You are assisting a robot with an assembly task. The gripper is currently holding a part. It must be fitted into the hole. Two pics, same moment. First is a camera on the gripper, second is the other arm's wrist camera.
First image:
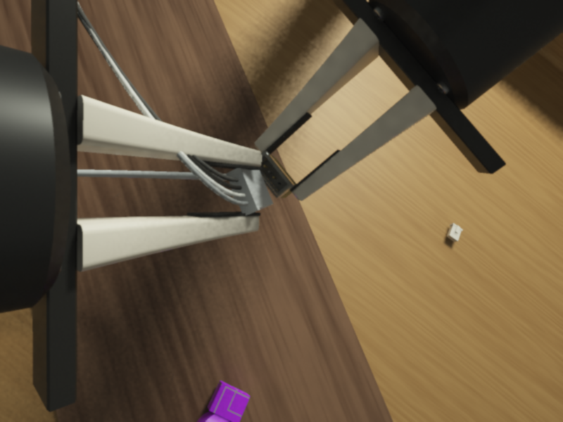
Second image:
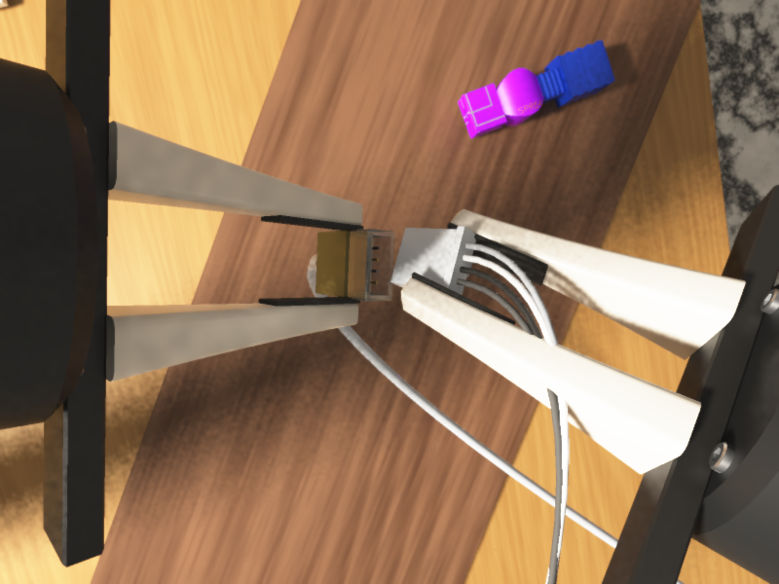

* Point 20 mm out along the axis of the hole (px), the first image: (260, 170)
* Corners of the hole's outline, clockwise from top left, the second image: (373, 235), (391, 236), (388, 295), (370, 295)
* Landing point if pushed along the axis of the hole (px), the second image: (402, 257)
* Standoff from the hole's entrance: 0.6 mm
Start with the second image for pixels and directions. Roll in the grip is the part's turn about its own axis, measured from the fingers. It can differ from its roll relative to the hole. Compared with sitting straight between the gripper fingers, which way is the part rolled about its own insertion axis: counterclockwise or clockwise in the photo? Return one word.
counterclockwise
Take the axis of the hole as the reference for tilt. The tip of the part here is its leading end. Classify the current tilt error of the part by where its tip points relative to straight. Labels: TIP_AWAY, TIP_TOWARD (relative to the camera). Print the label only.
TIP_TOWARD
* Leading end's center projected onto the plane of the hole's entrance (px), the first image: (261, 189)
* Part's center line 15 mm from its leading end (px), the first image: (246, 191)
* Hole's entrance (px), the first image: (270, 174)
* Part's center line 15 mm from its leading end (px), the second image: (449, 262)
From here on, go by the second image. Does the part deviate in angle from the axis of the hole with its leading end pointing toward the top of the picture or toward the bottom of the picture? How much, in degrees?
Up, 3°
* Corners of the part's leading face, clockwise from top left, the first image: (247, 175), (259, 169), (273, 203), (262, 209)
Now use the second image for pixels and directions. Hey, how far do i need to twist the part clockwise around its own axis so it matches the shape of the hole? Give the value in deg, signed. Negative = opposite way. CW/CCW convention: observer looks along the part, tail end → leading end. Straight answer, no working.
-16
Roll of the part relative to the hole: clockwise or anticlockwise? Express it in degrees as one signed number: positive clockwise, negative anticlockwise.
16
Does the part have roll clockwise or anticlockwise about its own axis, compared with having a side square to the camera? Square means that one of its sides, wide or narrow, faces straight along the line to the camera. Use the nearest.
Clockwise
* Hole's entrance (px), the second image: (381, 265)
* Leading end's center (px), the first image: (260, 189)
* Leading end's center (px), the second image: (403, 258)
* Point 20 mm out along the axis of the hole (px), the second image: (434, 268)
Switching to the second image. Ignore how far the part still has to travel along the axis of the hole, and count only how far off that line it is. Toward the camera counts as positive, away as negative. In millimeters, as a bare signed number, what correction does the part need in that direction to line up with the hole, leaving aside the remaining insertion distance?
7.0
